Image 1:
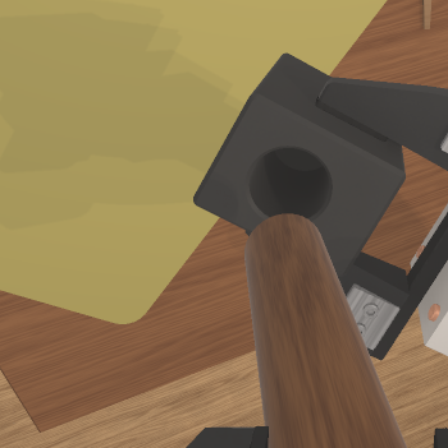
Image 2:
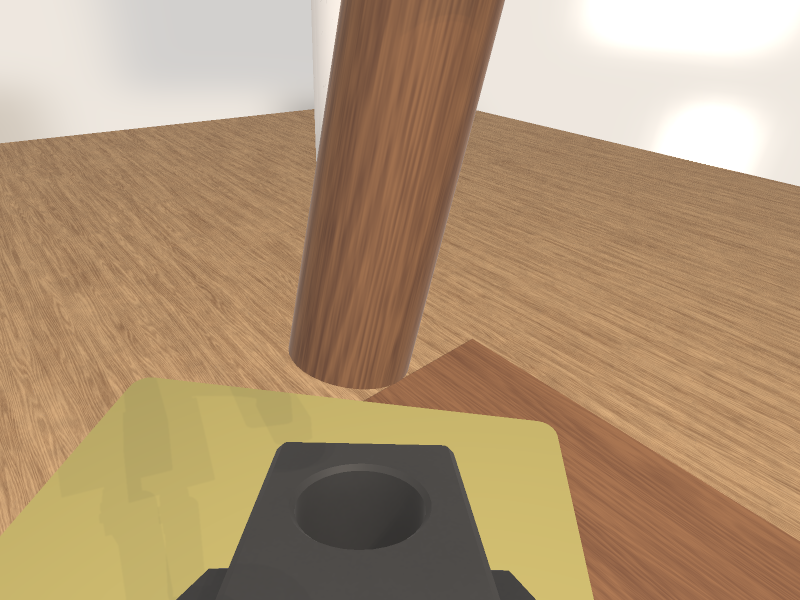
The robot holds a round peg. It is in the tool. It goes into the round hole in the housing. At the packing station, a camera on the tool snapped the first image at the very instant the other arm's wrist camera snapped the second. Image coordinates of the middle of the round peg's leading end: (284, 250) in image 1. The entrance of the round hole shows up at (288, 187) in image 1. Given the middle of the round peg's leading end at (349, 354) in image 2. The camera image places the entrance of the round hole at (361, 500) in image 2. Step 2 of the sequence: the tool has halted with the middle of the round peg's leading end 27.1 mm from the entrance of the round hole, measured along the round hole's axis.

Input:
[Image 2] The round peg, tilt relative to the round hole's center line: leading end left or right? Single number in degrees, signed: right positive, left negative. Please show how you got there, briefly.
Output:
Leading end at (349, 354)
30 mm back along its center line: (391, 151)
If it were straight, that would be at (356, 146)
The difference has a component of 34.9 px right
At about 7.53 px/mm, that's 34.9 / 7.53 = 4.6 mm
Its back end leans asin(4.6 / 30) = 9° that way, so its leading end points left
So: -9
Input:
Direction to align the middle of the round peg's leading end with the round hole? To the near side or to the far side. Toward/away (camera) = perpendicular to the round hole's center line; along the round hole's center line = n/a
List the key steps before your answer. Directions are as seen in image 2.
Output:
Image 2: leading end at (349, 354), round hole at (361, 500)
Image 1: leading end at (284, 250), round hole at (288, 187)
Let g be the gap along the axis, d the offset away from image 2's camera, and s the offset to the right in image 2
s ≈ -2.6 mm
In image 2 it looks 20.3 mm out along the axis: 0.83 g + 0.55 d + 0.01 s = 20.3
In image 1 it looks 3.7 mm across the axis (right is positive): -0.99 d + 0.16 s = 3.7
Solving: g = 27.2 mm, d = -4.2 mm
So: far side
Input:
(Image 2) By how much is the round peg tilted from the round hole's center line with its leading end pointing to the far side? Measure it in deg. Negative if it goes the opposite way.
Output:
+12
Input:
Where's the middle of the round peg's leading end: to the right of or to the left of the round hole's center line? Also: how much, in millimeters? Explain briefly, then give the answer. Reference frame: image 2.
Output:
Leading end at (349, 354), round hole at (361, 500)
Gap along the axis ≈ 27.1 mm
Pushed straight in, it lands at (344, 516)
Its miss has a component of 15.7 px left
Scale that way ≈ 6.07 px/mm
Offset = 15.7 / 6.07 = 2.6 mm
So: left, 2.6 mm
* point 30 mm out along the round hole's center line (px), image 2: (367, 329)
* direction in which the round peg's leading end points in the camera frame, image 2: [-0.22, 0.90, 0.37]
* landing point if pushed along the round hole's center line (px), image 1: (298, 201)
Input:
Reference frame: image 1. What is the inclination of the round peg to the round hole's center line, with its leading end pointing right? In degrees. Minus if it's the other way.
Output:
-13
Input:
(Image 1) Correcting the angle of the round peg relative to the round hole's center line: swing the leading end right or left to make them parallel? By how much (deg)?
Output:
right, 13 degrees
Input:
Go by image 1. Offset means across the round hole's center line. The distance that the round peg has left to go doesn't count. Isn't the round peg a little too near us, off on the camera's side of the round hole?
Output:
No
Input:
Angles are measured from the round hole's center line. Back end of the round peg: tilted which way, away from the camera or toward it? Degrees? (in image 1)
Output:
Toward the camera, 7°
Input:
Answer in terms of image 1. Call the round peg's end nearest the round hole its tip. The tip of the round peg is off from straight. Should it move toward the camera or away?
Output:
toward
